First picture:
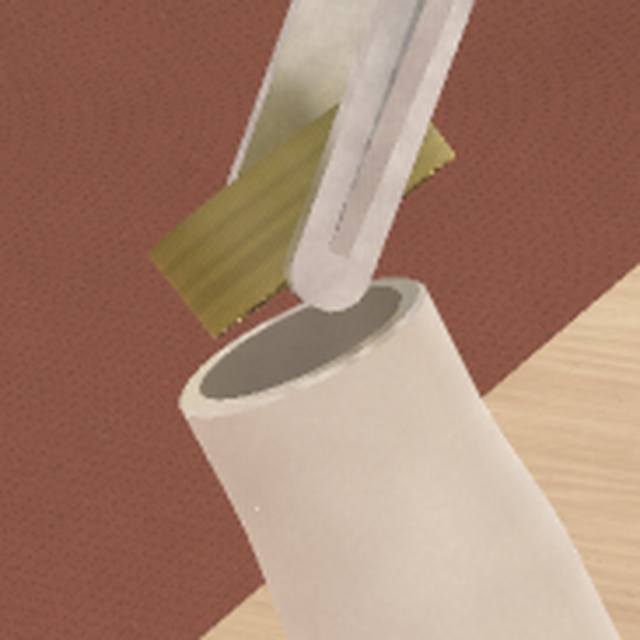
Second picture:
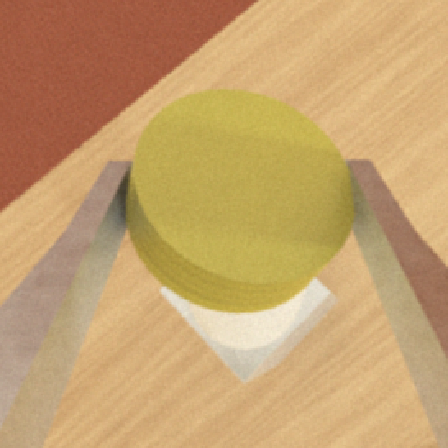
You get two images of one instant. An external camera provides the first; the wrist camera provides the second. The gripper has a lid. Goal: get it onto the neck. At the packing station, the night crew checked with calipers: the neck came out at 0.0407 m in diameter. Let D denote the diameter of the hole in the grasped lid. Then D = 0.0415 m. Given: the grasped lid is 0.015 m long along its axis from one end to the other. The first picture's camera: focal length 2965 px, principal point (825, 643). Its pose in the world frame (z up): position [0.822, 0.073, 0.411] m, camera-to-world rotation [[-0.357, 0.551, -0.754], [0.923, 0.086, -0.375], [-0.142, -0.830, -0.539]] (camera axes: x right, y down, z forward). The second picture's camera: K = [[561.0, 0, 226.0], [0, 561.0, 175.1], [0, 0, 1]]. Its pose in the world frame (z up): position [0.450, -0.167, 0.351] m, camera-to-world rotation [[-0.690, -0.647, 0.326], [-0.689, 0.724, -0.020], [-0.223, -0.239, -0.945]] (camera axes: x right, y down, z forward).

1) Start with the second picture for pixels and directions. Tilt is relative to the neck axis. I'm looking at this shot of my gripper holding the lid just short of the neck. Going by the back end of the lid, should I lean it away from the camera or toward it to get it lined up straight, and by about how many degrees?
Toward the camera, 9°

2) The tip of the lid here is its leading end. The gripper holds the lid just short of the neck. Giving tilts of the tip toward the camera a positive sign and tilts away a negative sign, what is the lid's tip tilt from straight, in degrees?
+9°

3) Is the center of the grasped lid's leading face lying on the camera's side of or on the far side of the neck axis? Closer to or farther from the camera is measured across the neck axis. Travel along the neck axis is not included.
Camera's side

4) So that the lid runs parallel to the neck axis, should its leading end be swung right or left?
Right

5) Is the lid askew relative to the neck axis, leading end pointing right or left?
Left

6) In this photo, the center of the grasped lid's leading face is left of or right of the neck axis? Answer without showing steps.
Left

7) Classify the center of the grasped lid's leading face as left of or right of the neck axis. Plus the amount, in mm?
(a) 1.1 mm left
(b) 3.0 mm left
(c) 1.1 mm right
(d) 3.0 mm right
b
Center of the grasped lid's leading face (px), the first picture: (335, 247)
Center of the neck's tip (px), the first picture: (300, 342)
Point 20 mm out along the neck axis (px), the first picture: (239, 224)
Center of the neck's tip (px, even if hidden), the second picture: (240, 188)
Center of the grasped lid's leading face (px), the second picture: (229, 214)
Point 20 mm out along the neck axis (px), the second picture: (239, 151)
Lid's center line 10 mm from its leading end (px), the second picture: (241, 190)
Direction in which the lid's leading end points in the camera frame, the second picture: [-0.24, 0.54, 0.80]
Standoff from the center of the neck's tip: 10.8 mm
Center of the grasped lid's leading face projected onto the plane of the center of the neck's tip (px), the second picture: (230, 230)
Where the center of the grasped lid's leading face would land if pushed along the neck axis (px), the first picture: (367, 311)

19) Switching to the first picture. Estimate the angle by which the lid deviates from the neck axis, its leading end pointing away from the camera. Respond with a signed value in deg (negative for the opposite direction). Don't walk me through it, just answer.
-15

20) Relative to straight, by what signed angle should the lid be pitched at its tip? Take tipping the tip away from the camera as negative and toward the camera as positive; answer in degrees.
-15°
